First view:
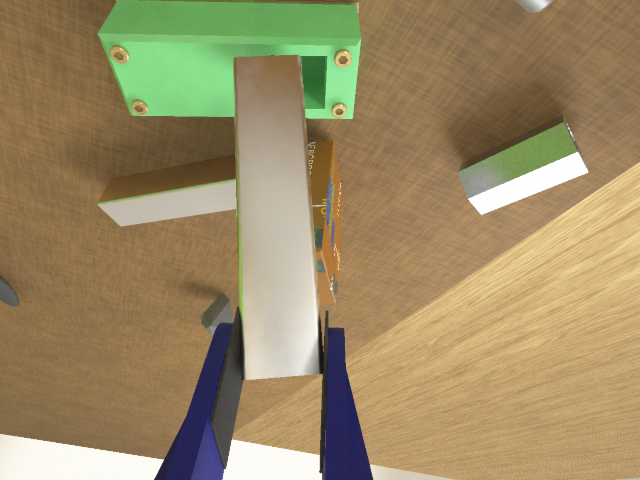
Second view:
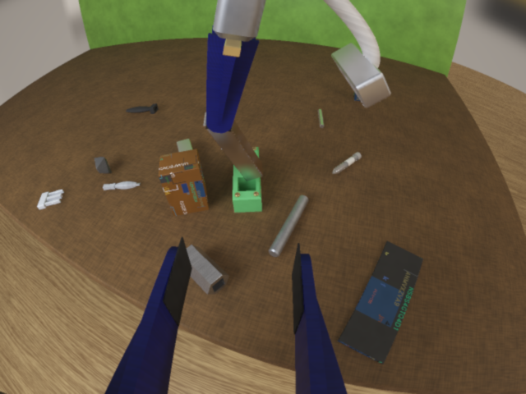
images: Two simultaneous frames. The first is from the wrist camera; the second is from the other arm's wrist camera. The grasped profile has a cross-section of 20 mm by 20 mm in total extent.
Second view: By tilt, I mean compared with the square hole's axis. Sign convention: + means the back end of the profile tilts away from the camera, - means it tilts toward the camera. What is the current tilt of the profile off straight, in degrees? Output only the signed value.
-4
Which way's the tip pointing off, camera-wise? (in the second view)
Away from the camera.
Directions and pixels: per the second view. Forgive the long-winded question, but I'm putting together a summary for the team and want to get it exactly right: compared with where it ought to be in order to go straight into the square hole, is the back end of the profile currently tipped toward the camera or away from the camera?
Toward
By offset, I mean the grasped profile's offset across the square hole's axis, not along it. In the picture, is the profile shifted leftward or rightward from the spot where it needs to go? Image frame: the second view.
It's shifted rightward.
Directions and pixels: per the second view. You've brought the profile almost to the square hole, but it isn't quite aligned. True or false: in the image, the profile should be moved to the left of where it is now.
True
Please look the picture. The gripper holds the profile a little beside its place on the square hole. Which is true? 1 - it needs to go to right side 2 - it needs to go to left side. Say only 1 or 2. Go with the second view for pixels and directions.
2
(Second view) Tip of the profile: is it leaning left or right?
Right.
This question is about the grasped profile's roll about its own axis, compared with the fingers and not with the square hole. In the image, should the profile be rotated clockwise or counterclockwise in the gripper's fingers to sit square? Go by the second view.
counterclockwise
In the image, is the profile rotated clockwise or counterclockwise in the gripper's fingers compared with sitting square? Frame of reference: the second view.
clockwise
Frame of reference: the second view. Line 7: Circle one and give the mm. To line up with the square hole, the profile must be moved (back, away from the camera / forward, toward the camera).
Forward, toward the camera, 7.8 mm
